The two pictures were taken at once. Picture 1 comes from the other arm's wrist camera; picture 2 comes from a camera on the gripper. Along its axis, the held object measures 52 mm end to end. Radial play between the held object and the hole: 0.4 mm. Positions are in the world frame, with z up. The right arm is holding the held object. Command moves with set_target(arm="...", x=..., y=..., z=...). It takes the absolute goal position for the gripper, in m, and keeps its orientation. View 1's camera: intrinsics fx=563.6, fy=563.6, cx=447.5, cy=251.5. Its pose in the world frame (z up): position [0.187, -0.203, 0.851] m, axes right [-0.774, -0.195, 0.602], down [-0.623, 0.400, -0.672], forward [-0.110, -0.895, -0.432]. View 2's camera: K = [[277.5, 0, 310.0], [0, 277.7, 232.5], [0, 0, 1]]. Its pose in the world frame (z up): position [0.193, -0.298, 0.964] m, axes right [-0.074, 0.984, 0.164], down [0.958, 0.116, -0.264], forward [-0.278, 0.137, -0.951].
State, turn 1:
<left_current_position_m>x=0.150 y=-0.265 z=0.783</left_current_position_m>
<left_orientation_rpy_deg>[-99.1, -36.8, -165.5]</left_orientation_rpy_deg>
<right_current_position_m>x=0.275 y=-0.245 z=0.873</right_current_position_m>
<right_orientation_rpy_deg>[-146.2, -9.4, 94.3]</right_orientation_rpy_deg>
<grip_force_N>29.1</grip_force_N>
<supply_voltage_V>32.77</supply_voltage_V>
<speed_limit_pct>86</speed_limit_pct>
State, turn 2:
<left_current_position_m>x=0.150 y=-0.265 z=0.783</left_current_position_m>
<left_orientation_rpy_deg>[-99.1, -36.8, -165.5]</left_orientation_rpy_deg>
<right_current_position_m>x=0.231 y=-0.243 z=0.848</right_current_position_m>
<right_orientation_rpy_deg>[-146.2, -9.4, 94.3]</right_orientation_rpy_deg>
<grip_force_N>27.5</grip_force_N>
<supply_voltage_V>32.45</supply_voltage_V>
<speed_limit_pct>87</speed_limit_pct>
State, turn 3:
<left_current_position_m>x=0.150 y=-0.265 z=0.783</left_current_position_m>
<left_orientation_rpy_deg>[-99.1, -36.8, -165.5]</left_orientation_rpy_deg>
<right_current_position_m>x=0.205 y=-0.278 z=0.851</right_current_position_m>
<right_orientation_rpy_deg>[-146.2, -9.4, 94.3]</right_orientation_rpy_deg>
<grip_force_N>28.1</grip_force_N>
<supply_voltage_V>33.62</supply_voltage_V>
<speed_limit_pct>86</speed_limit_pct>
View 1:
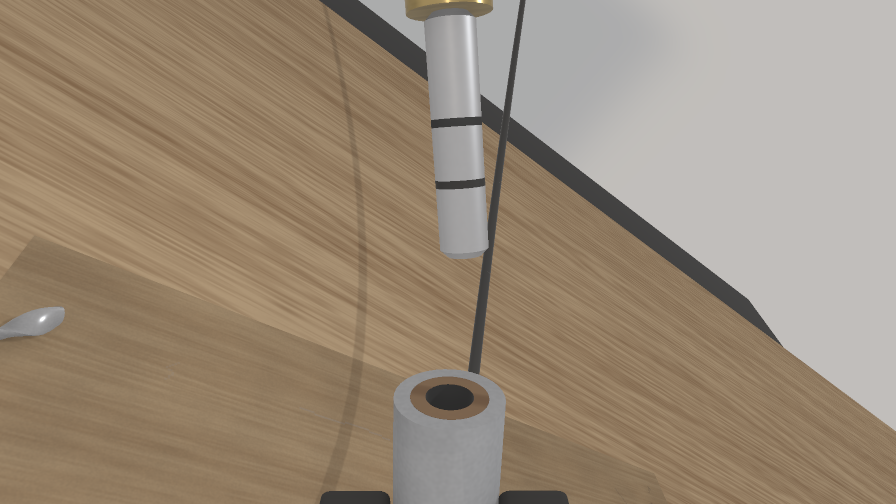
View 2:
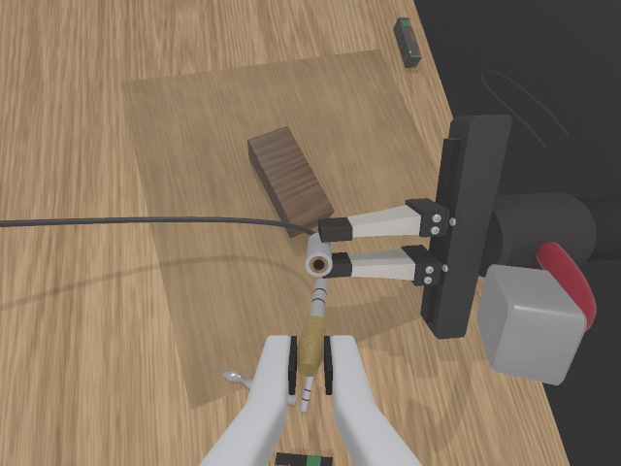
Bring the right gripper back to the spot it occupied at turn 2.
set_target(arm="right", x=0.231, y=-0.243, z=0.848)
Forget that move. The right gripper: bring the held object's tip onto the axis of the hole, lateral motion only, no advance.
set_target(arm="right", x=0.206, y=-0.280, z=0.850)
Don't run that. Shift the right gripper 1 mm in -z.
set_target(arm="right", x=0.205, y=-0.278, z=0.850)
